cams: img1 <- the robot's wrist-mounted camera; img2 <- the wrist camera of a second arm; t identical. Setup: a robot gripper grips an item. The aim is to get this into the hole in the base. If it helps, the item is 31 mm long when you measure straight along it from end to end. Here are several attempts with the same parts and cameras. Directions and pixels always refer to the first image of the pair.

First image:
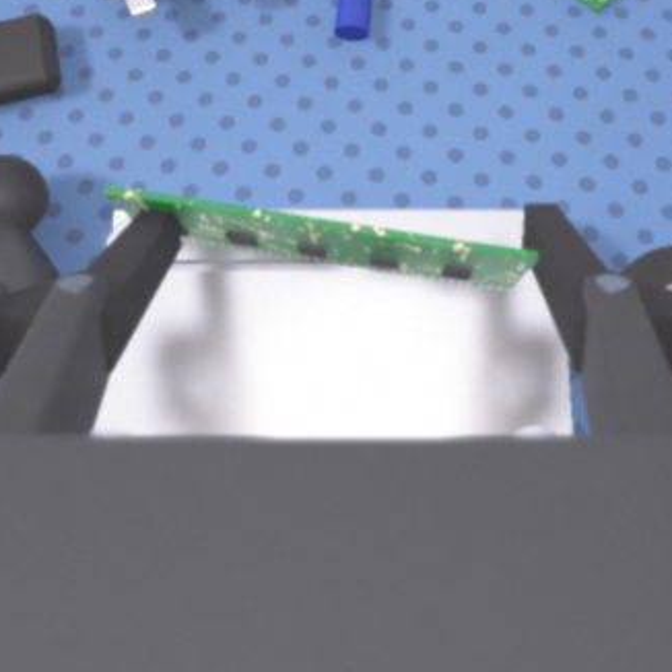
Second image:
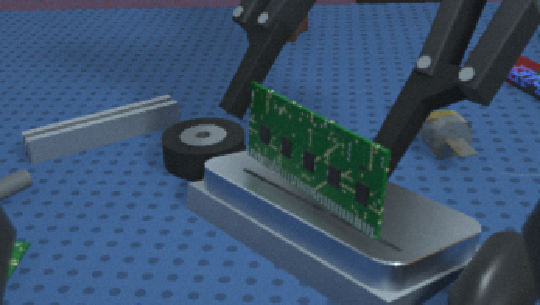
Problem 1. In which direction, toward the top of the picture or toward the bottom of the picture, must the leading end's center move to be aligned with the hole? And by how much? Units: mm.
Down, 1 mm
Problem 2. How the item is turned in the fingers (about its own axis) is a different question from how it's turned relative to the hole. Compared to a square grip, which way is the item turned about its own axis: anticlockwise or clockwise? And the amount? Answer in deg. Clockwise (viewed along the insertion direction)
Clockwise, 9°
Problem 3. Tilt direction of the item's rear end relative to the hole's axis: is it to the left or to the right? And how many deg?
0°
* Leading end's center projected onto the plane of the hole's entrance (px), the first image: (328, 262)
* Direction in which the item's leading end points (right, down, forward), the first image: [0.00, 0.33, 0.94]
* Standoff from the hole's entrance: 4 mm

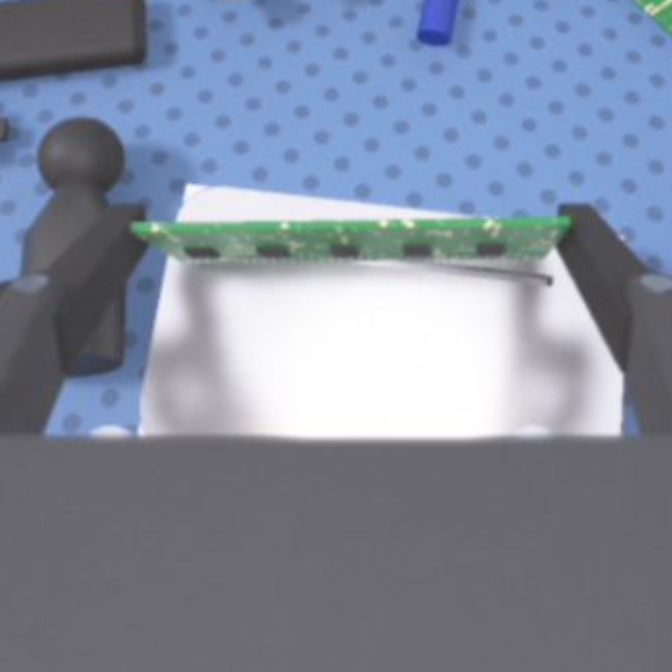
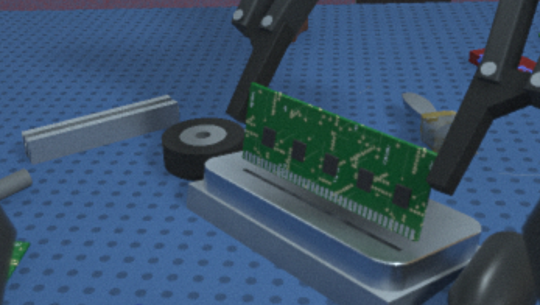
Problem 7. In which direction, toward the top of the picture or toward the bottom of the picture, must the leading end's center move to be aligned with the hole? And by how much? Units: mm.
0 mm
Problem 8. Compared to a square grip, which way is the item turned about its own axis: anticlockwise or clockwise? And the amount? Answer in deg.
0°
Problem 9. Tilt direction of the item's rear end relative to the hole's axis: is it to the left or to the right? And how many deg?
Left, 3°
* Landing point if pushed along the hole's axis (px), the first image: (361, 261)
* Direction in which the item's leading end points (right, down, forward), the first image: [0.07, 0.30, 0.95]
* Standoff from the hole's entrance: 5 mm

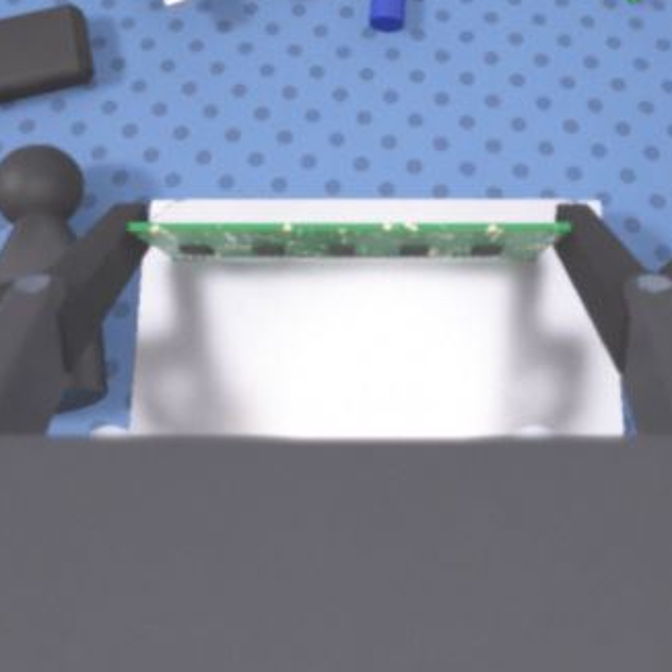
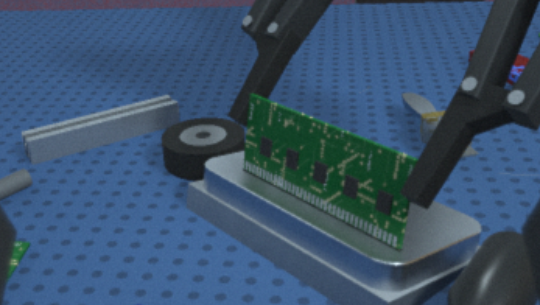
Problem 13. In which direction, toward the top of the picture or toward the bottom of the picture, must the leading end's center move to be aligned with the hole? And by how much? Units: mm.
0 mm
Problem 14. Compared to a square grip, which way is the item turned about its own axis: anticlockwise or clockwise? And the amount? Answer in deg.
0°
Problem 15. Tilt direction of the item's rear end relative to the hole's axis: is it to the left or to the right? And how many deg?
0°
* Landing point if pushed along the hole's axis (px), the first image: (353, 254)
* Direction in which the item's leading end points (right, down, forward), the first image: [0.00, 0.26, 0.96]
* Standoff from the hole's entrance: 0 mm

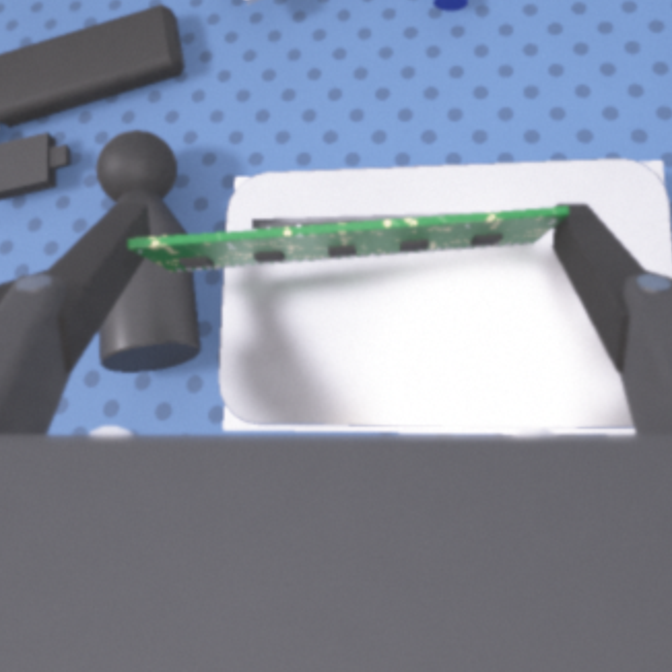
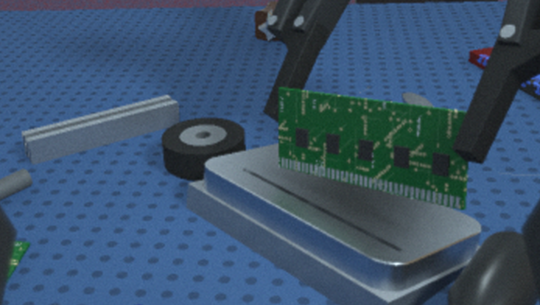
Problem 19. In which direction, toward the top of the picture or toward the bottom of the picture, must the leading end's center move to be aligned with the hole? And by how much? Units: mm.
Up, 9 mm
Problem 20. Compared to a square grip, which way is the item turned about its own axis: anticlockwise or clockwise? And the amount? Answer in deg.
Anticlockwise, 4°
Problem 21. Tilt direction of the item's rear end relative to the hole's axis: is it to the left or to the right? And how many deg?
Right, 9°
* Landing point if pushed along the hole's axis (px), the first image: (362, 261)
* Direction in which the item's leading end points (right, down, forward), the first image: [0.00, 0.26, 0.96]
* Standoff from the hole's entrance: 10 mm

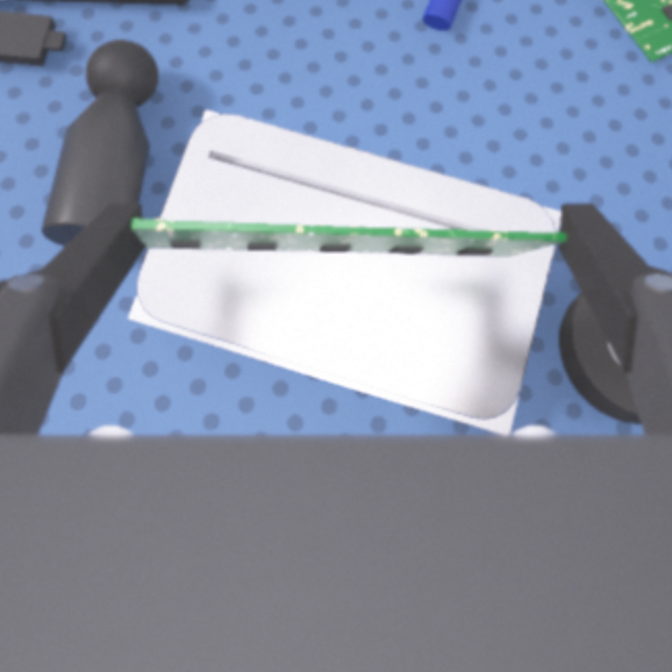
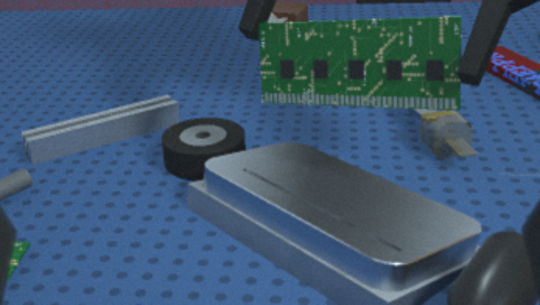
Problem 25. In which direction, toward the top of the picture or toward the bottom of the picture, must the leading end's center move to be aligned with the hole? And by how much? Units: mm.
Up, 20 mm
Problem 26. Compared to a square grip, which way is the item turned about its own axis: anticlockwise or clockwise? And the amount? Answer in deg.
0°
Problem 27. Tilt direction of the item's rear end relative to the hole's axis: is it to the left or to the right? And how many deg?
Right, 11°
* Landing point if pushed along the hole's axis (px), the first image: (341, 270)
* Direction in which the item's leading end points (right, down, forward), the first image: [-0.19, 0.21, 0.96]
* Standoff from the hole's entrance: 34 mm
